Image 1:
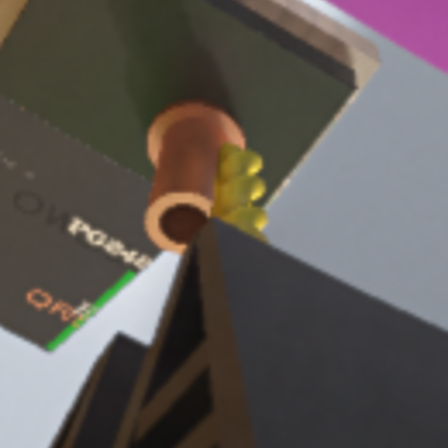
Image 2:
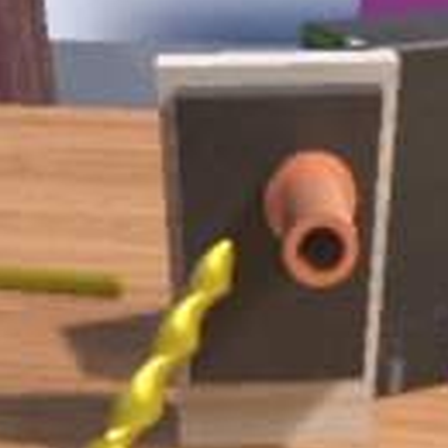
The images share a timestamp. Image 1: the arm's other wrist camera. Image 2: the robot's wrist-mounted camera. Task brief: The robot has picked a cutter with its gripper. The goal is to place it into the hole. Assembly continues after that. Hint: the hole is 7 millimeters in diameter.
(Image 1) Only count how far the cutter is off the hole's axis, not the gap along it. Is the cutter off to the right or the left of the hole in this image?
The right
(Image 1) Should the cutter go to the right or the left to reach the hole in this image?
The left
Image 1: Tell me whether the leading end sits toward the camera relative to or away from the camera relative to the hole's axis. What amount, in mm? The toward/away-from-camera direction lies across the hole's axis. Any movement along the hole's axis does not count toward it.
Toward, 12 mm
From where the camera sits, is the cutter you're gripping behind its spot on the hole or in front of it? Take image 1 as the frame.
In front
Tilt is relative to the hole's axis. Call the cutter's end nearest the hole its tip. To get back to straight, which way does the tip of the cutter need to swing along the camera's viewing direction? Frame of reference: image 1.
Toward the camera
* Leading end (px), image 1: (239, 157)
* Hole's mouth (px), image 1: (184, 224)
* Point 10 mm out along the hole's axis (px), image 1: (178, 270)
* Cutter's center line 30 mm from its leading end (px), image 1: (238, 215)
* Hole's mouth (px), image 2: (321, 250)
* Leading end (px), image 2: (223, 259)
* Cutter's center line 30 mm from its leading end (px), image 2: (149, 388)
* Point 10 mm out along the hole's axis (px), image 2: (327, 278)
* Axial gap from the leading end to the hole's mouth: 2 mm
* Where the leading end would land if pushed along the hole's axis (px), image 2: (223, 254)
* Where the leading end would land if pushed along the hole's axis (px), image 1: (239, 150)
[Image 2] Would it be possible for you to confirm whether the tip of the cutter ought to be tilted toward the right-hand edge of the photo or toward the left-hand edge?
It ought to be tilted toward the left-hand edge.
